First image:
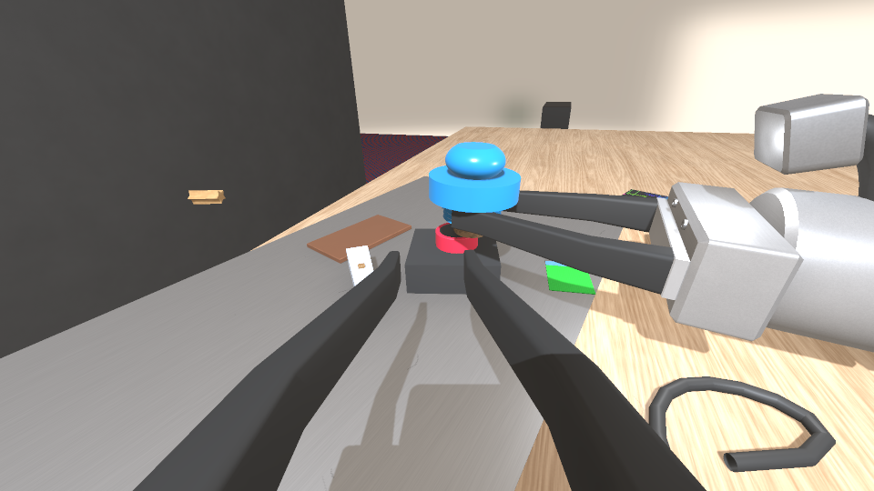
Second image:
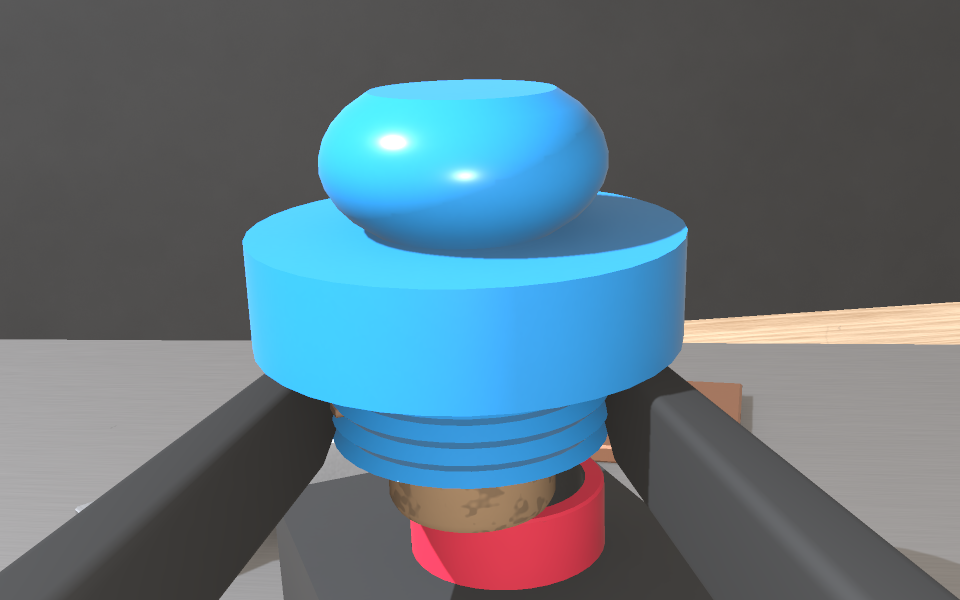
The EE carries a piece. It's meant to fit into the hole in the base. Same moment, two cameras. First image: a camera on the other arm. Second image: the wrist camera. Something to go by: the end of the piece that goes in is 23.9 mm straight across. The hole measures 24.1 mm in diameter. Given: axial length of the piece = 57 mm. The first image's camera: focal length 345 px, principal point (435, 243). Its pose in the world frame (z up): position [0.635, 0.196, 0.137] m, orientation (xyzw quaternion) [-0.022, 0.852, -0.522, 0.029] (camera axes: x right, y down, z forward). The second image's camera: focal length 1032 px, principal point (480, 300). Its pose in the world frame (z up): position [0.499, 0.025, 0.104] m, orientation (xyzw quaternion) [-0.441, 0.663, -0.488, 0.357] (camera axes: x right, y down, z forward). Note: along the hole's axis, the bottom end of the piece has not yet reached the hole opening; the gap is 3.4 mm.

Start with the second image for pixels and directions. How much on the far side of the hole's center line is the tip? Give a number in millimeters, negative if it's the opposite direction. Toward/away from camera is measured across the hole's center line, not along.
-12.2
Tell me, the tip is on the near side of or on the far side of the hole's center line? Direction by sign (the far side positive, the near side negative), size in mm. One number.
-12.2
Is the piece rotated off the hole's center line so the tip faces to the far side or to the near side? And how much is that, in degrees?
far side, 2°
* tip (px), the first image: (470, 230)
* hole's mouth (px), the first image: (456, 229)
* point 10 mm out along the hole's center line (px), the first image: (456, 217)
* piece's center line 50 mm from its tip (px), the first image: (475, 157)
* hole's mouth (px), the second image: (505, 476)
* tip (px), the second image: (472, 492)
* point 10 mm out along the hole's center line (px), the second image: (503, 416)
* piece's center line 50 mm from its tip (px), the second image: (463, 146)
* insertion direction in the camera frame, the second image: [0.04, 0.96, 0.27]
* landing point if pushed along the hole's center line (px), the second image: (473, 513)
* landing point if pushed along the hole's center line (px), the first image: (470, 235)
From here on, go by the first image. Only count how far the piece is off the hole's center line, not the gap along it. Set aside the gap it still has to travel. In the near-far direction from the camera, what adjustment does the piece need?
Move it farther from the camera.
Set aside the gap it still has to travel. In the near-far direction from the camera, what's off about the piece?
It's too near the camera.
